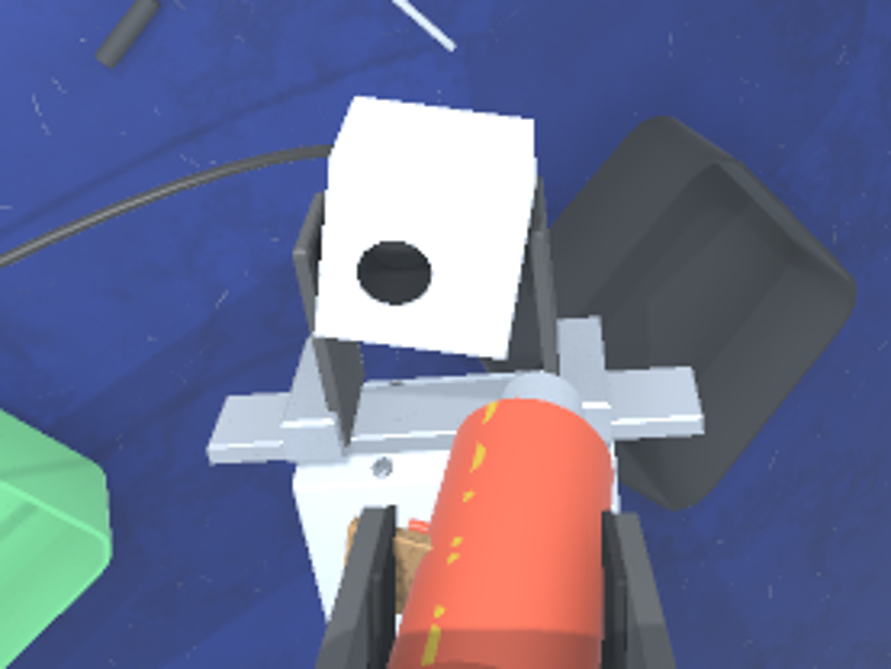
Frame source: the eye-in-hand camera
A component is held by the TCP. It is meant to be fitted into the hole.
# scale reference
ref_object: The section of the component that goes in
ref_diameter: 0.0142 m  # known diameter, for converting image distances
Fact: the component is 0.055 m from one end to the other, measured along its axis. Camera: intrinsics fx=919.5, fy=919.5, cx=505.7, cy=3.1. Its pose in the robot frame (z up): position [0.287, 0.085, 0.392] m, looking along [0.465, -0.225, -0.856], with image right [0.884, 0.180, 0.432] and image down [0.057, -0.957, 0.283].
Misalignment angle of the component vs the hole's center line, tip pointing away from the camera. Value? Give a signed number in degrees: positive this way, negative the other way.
-1
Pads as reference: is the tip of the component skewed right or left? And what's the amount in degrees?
9° right
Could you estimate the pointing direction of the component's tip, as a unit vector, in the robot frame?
[0.56, 0.12, -0.82]
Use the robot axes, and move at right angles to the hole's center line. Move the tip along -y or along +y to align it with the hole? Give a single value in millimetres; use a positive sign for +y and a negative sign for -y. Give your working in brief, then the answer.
Move right ≈ -29.9 mm, along [0.89, 0.09, 0.44]
Move farther from the camera ≈ 0.9 mm, along [0.12, -0.99, -0.04]
y: -29.9 × 0.09 + 0.9 × -0.99 = -3.6 mm
Answer: -3.6
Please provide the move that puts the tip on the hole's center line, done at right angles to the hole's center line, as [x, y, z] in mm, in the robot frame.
[-26.6, -3.7, -13.2]
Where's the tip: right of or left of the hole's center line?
Right
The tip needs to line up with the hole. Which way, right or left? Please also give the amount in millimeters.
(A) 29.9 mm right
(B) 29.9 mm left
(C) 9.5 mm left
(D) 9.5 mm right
B
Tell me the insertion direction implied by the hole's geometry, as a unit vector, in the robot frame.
[0.43, 0.09, -0.90]
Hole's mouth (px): (394, 273)
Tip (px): (542, 404)
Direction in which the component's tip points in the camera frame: [0.17, -0.31, 0.94]
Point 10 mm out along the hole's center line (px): (387, 303)
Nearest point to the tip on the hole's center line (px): (368, 394)
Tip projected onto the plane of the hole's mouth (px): (538, 281)
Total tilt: 9°
